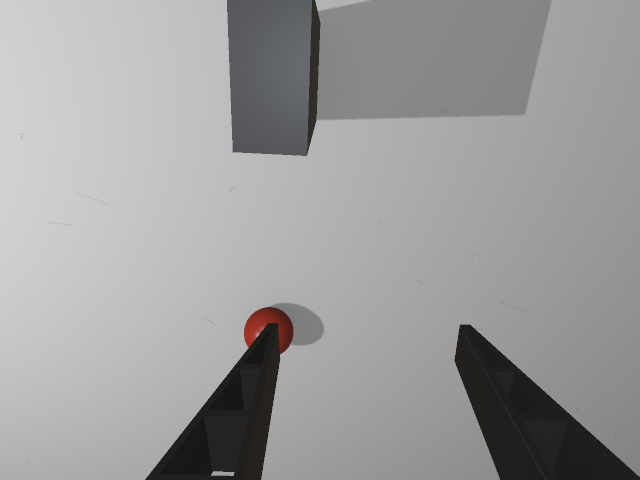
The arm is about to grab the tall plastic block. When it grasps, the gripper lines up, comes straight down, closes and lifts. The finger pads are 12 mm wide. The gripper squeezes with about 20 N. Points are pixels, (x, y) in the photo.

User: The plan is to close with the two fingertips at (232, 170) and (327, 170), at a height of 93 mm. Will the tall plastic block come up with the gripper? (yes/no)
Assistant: no
